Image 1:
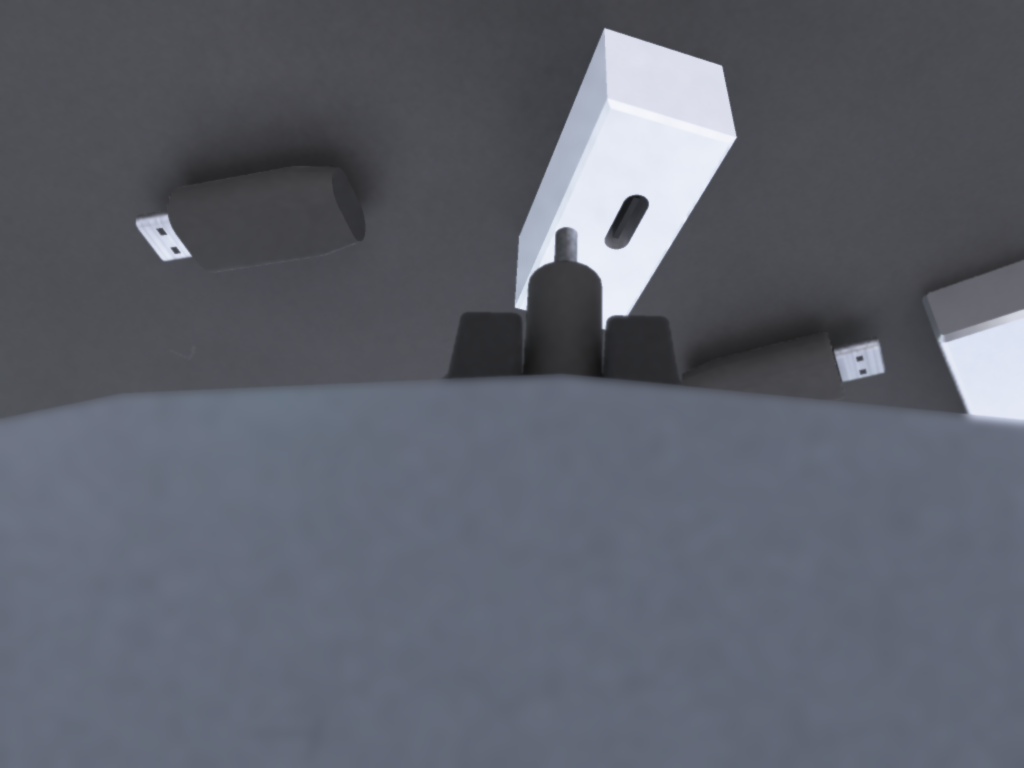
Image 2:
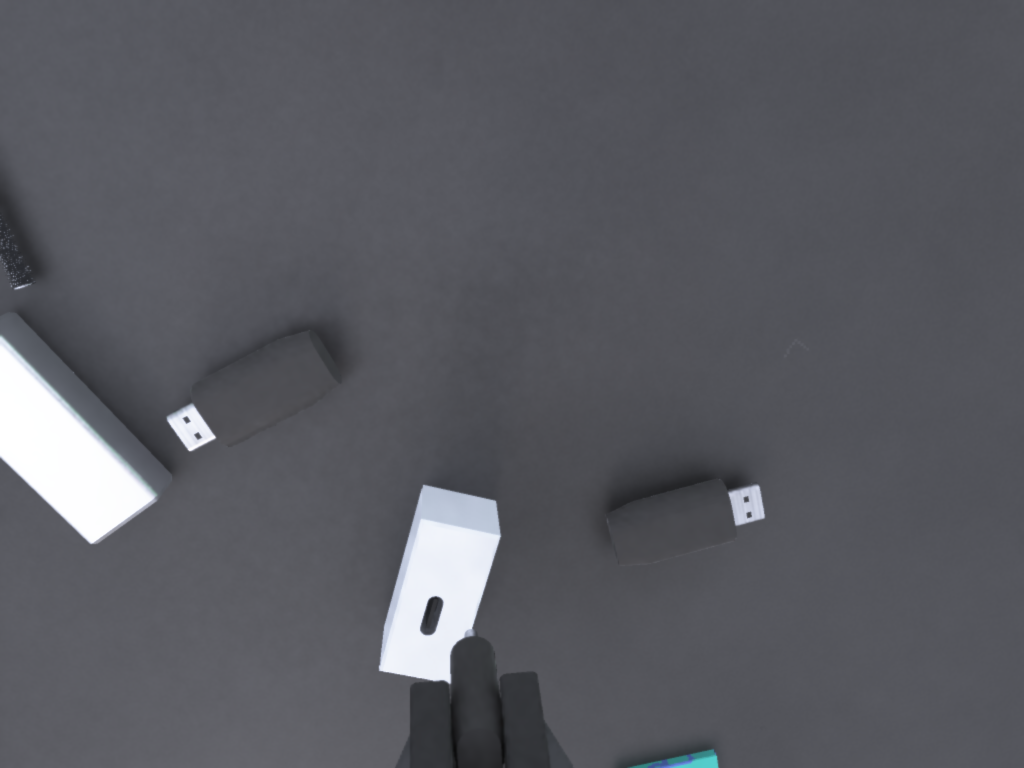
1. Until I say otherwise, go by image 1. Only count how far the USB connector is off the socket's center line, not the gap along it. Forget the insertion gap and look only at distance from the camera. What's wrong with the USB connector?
Too close to the camera.
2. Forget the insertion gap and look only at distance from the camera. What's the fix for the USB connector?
Move it away from the camera.
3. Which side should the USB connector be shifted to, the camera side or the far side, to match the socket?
The far side, 3.0 mm.
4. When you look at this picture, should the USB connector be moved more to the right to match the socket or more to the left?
right
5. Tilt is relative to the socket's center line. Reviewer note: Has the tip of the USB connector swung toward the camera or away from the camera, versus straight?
The tip has swung 6° toward the camera.
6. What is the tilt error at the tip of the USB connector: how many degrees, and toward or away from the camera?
6° toward the camera
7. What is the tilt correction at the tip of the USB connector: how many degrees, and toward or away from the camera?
6° away from the camera
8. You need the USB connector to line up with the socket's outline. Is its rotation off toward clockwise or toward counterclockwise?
It's off toward counterclockwise.
